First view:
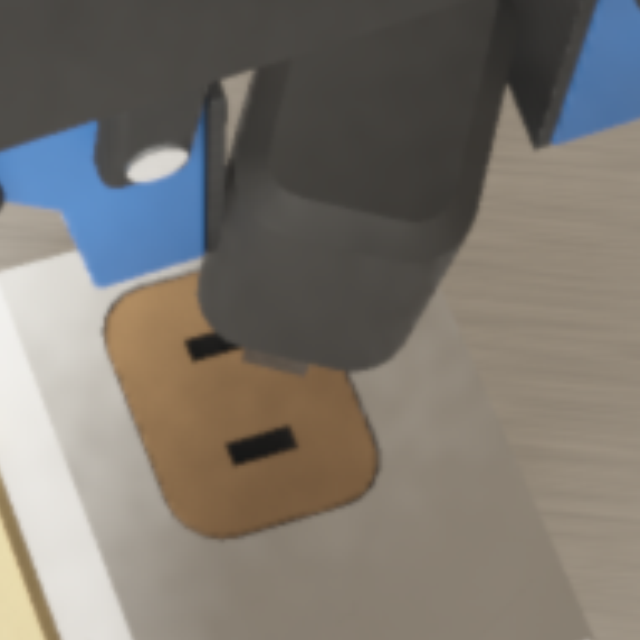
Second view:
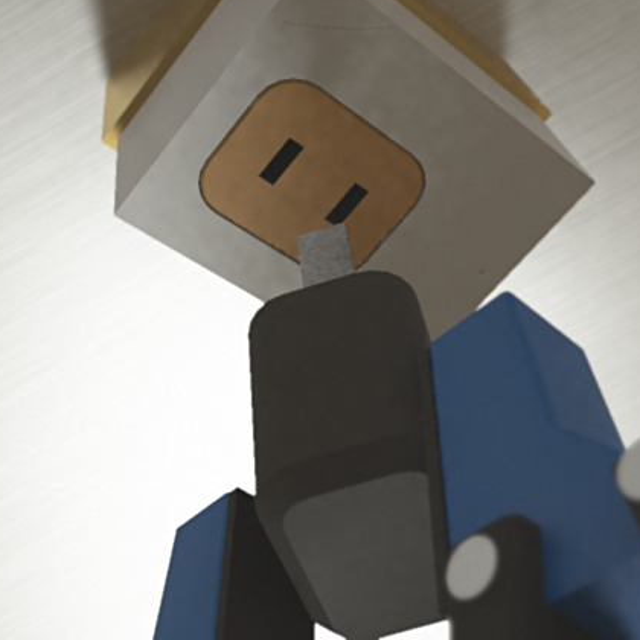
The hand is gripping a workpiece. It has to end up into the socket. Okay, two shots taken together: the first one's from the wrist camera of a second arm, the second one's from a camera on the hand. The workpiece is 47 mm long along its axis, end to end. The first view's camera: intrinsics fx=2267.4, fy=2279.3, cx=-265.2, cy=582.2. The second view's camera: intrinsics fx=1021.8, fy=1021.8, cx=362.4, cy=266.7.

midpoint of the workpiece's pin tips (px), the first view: (288, 305)
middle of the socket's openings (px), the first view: (240, 393)
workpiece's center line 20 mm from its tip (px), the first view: (323, 221)
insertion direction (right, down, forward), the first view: [-0.03, 0.30, 0.95]
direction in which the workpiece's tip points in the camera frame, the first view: [0.07, 0.26, 0.96]
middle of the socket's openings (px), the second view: (314, 184)
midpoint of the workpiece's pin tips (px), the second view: (336, 270)
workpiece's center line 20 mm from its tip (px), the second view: (353, 372)
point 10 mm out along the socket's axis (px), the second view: (324, 214)
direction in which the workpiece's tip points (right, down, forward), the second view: [-0.12, -0.59, 0.80]
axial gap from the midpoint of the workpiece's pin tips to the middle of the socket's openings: 23.9 mm
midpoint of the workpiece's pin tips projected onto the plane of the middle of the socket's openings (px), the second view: (310, 189)
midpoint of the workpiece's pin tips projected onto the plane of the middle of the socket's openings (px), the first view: (231, 397)
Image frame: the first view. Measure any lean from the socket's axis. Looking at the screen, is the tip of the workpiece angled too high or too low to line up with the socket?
Too high
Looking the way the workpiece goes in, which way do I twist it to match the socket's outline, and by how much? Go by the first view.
Counterclockwise, 34°
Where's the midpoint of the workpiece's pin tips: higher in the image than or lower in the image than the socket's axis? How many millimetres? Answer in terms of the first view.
lower, 0.4 mm
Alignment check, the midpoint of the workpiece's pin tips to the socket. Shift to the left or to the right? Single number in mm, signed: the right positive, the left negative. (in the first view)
1.0
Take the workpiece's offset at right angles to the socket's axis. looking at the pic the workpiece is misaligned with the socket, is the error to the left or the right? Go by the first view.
to the left
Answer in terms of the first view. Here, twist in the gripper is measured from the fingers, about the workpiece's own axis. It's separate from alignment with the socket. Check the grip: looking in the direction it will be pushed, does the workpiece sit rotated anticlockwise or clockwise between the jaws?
It sits rotated clockwise between the jaws.
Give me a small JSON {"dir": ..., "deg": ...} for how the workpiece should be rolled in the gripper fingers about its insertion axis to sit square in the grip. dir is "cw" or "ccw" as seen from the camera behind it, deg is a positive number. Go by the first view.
{"dir": "ccw", "deg": 31}
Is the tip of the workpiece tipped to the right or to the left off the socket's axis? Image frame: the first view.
right
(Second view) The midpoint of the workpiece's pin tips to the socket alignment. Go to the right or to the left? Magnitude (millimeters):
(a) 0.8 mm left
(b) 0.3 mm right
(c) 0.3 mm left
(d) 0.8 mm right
d
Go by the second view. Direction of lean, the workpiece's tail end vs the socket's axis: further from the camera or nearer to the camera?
further
